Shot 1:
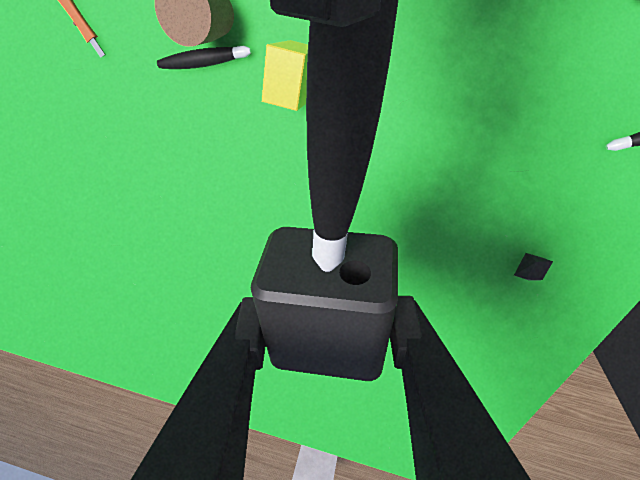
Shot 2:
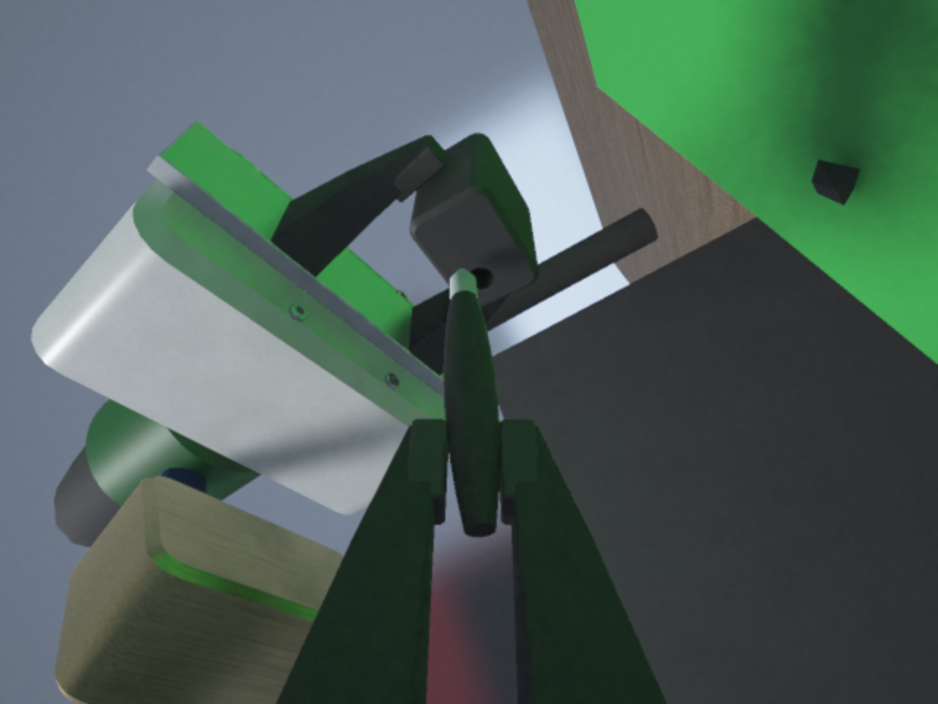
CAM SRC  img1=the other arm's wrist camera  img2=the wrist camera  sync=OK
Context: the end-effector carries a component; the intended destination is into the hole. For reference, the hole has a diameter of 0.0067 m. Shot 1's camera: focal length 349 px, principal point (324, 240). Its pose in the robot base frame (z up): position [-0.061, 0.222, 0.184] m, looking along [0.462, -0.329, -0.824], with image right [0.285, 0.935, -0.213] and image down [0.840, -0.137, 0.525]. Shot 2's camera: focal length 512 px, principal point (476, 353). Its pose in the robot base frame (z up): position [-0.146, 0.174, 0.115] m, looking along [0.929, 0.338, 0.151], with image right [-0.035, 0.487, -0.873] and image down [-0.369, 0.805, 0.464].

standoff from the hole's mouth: 3.1 mm
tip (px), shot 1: (327, 266)
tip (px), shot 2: (462, 272)

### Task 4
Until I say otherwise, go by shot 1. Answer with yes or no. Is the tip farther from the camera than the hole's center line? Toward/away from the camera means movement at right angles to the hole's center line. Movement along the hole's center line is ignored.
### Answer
no

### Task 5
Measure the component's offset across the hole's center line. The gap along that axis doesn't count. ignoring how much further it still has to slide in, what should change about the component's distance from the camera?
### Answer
make it farther
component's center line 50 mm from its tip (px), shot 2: (474, 450)
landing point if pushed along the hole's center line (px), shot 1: (327, 276)
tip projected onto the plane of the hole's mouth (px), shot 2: (462, 265)
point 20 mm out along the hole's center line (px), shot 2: (480, 331)
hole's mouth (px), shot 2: (480, 278)
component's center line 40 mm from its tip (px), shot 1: (349, 48)
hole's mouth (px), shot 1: (355, 272)
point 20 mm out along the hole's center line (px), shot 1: (360, 196)

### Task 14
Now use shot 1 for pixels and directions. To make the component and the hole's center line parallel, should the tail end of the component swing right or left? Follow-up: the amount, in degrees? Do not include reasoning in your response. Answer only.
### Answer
left, 4.7 degrees

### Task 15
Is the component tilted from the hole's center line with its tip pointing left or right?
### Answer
left
